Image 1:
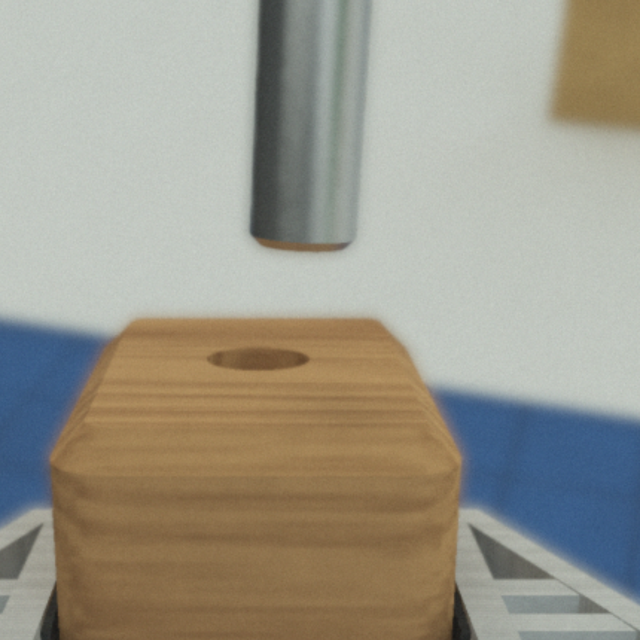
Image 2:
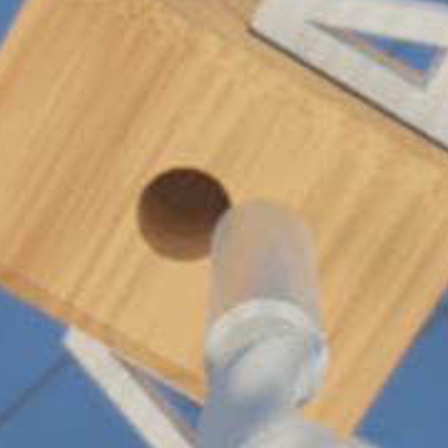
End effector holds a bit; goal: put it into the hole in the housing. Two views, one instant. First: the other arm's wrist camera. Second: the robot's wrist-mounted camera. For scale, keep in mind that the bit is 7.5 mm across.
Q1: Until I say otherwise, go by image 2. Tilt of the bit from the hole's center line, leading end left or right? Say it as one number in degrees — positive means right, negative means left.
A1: -1
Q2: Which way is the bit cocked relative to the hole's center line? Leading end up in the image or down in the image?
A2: down
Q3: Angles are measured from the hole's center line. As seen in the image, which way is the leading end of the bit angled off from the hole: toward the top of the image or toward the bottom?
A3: bottom
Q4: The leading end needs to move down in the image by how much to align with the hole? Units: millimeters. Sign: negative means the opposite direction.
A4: -0.2
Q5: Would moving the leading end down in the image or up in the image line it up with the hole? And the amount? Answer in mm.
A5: up, 0.2 mm
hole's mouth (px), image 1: (258, 358)
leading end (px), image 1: (302, 246)
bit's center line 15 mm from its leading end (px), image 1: (315, 8)
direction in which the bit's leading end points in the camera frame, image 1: [-0.04, 0.93, 0.36]
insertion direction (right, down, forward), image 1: [0.00, 0.93, 0.36]
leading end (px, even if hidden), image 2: (262, 245)
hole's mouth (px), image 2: (184, 214)
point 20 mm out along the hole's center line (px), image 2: (171, 281)
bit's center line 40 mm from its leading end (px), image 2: (266, 394)
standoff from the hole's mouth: 9.0 mm
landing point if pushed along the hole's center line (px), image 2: (263, 217)
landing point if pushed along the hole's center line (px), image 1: (300, 376)
